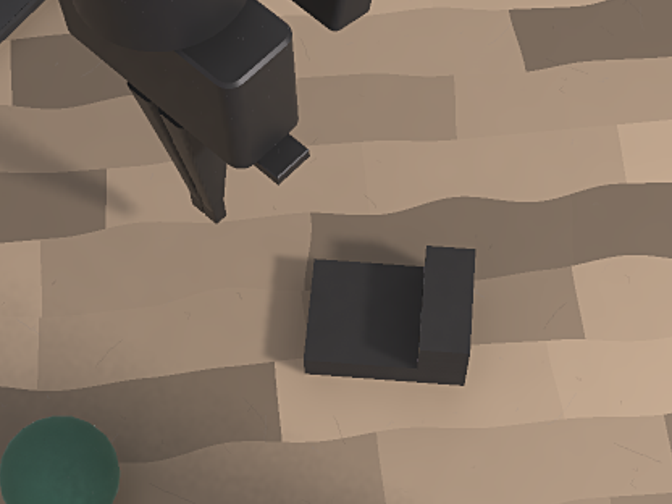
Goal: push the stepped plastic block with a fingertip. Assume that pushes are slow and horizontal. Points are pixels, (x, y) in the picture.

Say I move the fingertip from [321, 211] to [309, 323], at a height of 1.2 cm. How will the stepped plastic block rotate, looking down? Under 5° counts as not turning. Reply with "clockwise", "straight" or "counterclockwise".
counterclockwise
